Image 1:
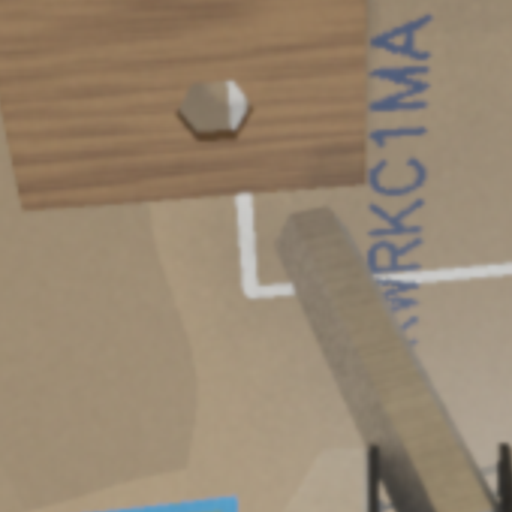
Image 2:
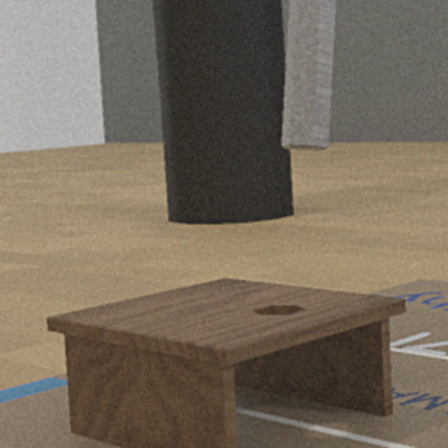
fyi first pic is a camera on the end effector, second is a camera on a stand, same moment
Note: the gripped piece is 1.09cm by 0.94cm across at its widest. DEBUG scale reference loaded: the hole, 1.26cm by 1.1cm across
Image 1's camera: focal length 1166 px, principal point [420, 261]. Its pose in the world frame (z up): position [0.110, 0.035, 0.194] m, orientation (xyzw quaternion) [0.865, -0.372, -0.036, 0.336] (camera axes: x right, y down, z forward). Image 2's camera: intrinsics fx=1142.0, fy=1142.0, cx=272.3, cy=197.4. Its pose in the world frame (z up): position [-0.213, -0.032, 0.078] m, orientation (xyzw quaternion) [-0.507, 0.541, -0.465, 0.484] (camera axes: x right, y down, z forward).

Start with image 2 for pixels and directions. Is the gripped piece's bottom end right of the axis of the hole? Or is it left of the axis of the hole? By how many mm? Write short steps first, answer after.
Tip at [304, 149], hole at [278, 309]
Gap along the axis ≈ 35.5 mm
Pushed straight in, it lands at [312, 301]
Its miss has a component of 33.6 px right
Scale that way ≈ 4.36 px/mm
Offset = 33.6 / 4.36 = 7.7 mm
Answer: 7.7 mm right

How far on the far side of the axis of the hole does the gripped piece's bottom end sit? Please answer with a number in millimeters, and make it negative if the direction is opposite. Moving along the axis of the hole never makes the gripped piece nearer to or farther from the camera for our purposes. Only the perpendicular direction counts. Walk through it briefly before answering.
Image 2: tip at [304, 149], hole at [278, 309]
Image 1: tip at [310, 235], hole at [214, 112]
Let g be the gap along the axis, d the offset away from image 2's camera, and s the offset to the right in image 2
s ≈ 7.7 mm
In image 2 it looks 36.5 mm out along the axis: 0.98 g + 0.2 d = 36.5
In image 1 it looks 11.4 mm across the axis (right is positive): 0.74 d + 0.67 s = 11.4
Solving: g = 35.5 mm, d = 8.4 mm
Answer: 8.4

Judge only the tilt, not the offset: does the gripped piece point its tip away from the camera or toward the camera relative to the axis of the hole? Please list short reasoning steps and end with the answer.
If it were straight, the gripped piece would be seen about 87° from end-on
It's seen about 94° from end-on
Its tail end leans 94 - 87 = 7° away from the camera, so its tip points toward the camera
Answer: toward

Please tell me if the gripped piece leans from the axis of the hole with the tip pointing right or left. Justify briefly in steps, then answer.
Tip at [304, 149]
30 mm back along its center line: [311, 19]
If it were straight, that would be at [298, 17]
The difference has a component of 13.6 px right
At about 4.36 px/mm, that's 13.6 / 4.36 = 3.1 mm
Its tail end leans asin(3.1 / 30) = 6° that way, so its tip points left
Answer: left
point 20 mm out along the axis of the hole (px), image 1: [221, 180]
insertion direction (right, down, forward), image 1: [-0.19, -0.61, 0.77]
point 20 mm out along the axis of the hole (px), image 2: [274, 222]
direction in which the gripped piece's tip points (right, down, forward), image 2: [-0.05, 1.00, -0.03]
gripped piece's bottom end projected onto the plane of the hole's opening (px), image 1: [285, 106]

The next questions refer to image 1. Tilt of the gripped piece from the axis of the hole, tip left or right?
left
